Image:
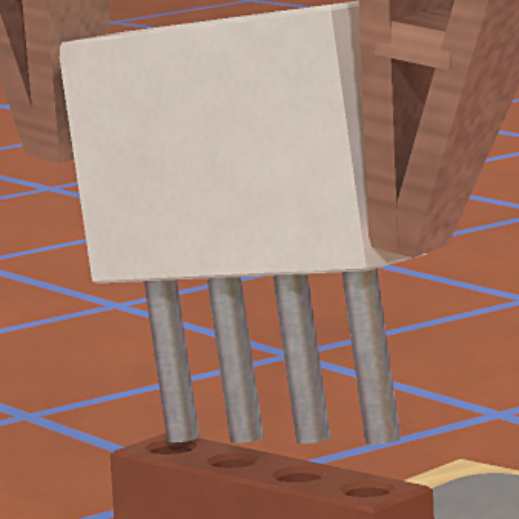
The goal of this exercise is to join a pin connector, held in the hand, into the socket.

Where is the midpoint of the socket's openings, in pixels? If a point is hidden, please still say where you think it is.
(265, 467)
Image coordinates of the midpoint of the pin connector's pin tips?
(279, 439)
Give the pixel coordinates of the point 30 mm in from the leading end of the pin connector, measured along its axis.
(234, 117)
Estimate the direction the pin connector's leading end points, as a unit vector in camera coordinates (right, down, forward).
[0.15, 0.98, 0.10]
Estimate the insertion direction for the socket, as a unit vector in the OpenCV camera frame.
[0.08, 0.97, 0.22]
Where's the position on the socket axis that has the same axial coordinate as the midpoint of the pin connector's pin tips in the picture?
(264, 445)
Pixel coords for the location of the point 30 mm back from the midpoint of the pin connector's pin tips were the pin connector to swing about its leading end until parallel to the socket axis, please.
(263, 118)
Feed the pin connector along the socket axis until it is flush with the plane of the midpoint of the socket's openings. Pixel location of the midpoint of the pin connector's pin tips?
(281, 461)
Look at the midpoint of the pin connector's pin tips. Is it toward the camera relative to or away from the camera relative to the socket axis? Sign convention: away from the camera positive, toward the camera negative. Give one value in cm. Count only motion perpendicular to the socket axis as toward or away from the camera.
0.2
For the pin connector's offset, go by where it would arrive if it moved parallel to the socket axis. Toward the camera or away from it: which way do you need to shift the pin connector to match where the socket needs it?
Toward
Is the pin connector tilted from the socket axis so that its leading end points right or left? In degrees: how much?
right, 5 degrees
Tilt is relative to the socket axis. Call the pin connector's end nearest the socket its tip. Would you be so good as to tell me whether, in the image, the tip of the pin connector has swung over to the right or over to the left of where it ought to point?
It has swung 5° over to the right.
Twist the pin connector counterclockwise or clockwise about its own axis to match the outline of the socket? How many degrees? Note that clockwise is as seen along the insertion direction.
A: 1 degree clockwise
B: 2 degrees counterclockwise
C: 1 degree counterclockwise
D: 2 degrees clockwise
D
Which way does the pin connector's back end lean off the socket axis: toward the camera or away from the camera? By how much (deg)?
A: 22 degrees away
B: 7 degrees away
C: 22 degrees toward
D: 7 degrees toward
B
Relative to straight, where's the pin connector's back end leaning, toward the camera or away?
It's leaning away from the camera.
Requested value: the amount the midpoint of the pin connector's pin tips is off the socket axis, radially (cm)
0.2 cm
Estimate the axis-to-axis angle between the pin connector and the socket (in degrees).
8 degrees
